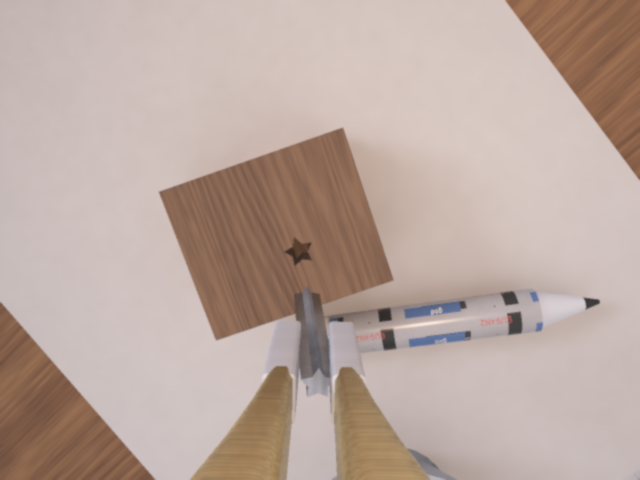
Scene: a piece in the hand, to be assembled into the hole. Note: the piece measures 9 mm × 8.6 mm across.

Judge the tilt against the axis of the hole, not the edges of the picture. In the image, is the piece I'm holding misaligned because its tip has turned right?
No
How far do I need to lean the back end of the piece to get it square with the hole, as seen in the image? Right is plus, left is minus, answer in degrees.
-4°
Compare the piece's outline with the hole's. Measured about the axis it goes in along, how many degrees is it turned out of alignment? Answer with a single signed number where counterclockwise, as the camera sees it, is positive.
-20 degrees
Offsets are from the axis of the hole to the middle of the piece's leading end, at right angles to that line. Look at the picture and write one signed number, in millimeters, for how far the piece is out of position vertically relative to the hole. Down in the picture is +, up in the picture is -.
+14 mm
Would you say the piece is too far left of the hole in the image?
No
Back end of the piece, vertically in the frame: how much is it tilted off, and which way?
10°, down
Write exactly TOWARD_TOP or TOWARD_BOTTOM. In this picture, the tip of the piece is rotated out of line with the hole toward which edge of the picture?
TOWARD_TOP
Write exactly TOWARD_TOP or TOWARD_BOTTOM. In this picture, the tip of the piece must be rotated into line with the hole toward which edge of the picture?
TOWARD_BOTTOM
